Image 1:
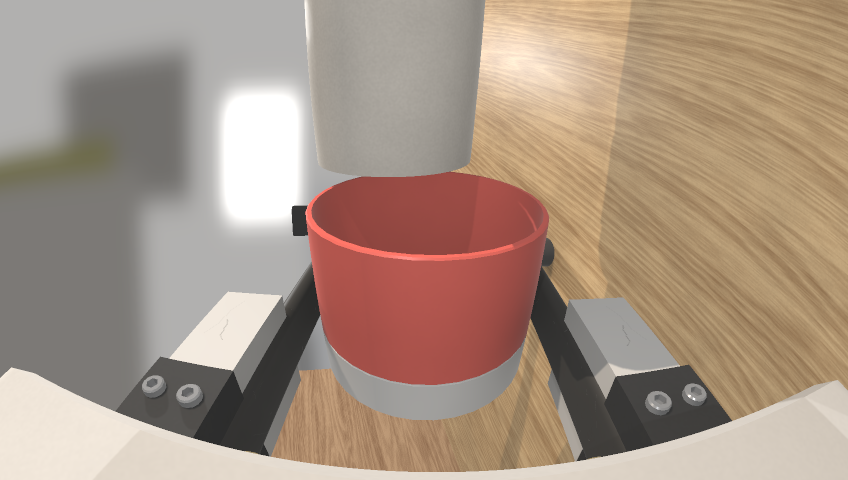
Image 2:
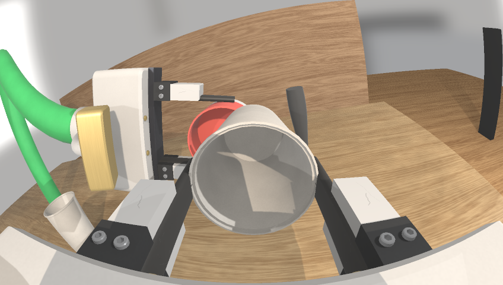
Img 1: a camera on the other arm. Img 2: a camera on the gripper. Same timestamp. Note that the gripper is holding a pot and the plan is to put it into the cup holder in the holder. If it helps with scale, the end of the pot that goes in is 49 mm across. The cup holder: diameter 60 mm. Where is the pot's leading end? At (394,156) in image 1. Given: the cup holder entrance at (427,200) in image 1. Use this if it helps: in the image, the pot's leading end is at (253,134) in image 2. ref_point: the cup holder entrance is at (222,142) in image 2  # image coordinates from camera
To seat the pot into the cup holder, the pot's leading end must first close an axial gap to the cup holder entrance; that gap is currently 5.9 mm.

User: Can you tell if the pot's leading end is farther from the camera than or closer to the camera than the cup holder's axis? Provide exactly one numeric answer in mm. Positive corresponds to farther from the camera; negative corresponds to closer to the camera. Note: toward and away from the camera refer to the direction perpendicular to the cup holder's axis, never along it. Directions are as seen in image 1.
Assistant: 26
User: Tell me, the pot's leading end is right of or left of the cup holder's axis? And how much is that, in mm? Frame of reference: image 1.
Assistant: Left, 10 mm
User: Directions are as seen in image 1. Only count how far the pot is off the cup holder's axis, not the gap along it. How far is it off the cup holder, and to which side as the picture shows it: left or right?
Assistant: 10 mm to the left
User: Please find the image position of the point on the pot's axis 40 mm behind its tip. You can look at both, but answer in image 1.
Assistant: (394,32)
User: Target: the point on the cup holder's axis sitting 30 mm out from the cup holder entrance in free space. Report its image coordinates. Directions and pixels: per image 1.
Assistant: (430,83)
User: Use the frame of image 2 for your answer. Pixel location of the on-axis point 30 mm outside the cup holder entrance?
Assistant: (217,155)
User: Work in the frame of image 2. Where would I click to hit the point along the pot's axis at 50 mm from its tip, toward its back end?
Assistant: (253,158)
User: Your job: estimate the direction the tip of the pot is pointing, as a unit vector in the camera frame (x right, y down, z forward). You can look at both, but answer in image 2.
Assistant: [0.00, -0.32, 0.95]
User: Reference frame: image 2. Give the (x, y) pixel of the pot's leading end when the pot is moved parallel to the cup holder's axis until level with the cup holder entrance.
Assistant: (253,132)
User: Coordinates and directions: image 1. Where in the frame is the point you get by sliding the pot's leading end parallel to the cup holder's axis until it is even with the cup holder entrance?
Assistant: (394,174)
